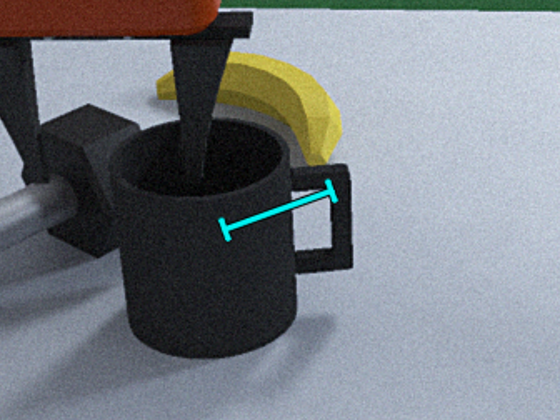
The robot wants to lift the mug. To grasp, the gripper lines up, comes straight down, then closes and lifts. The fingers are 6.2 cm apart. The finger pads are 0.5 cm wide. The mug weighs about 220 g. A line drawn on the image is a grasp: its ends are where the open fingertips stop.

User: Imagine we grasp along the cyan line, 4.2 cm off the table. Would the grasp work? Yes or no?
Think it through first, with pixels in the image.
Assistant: Open fingertips: (224, 229) and (331, 190)
Way in: clear.
The fingers overlap it by 4.2 cm from their tips.
Width at the pads: 0.3 cm
Once gripped, the pads press on it head-on.
Weight: about 220 g
Center of mass: (220, 247), 3.4 cm horizontally from the middle of where it's gripped
The pads can hold that.
Answer: Yes
